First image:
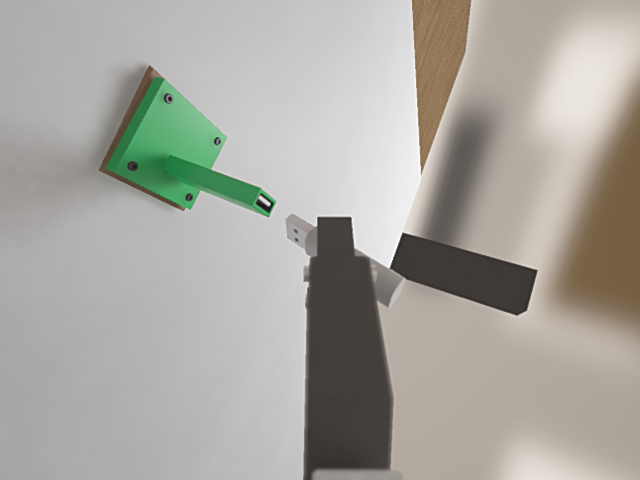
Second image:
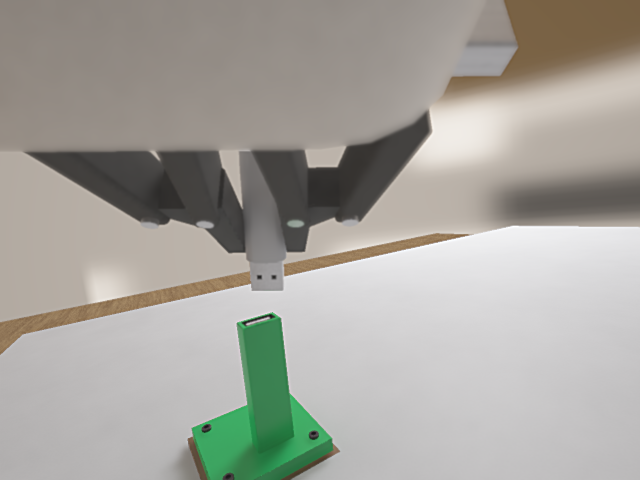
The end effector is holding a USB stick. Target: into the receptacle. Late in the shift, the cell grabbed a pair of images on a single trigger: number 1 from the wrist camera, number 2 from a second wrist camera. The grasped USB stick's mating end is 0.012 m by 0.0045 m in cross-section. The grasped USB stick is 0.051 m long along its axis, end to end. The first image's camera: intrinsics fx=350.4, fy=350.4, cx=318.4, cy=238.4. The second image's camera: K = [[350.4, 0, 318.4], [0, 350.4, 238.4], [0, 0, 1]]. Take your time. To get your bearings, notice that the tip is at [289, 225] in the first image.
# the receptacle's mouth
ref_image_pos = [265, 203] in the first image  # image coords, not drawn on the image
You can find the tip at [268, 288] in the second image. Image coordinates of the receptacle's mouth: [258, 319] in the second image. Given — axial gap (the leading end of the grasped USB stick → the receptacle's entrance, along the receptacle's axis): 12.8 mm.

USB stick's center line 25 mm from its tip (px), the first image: [338, 256]
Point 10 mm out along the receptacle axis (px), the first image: [284, 211]
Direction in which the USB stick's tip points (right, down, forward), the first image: [-0.78, -0.49, 0.40]
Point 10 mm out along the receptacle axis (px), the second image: [255, 295]
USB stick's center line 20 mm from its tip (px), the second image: [265, 238]
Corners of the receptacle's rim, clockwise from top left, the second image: [240, 322], [271, 313], [276, 317], [245, 326]
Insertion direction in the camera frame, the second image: [0.09, 0.98, 0.17]
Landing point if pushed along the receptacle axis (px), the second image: [271, 320]
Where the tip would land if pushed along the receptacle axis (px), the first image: [264, 215]
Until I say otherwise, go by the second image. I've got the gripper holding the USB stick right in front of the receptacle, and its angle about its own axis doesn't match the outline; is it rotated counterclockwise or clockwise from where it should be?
It's rotated 30.2° clockwise from where it should be.
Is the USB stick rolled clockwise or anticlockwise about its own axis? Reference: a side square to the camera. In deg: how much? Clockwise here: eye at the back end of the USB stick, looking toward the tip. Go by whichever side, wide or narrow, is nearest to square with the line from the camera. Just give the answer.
7.9° clockwise
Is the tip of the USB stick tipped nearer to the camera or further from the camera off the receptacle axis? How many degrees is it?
8.8° further
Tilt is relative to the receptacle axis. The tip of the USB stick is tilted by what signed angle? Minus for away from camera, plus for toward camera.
-8.8°
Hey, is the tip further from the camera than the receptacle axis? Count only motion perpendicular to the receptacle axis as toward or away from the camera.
No
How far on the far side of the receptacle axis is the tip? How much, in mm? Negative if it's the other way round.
-2.9
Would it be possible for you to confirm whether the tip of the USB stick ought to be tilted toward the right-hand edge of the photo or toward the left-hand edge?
It ought to be tilted toward the right-hand edge.
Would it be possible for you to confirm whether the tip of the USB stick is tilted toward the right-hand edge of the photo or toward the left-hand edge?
It is tilted toward the left-hand edge.
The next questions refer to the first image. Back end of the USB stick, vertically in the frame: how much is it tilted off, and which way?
9.1°, down
